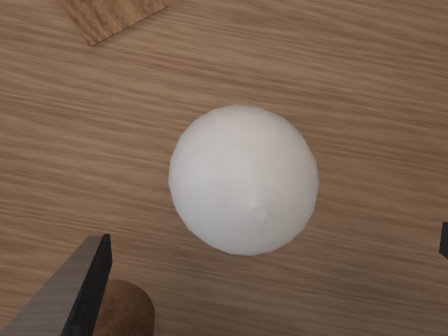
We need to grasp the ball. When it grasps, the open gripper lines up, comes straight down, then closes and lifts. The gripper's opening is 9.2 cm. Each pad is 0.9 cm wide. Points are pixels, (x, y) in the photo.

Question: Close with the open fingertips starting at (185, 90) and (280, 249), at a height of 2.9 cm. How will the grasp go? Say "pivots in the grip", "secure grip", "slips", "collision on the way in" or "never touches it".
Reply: secure grip
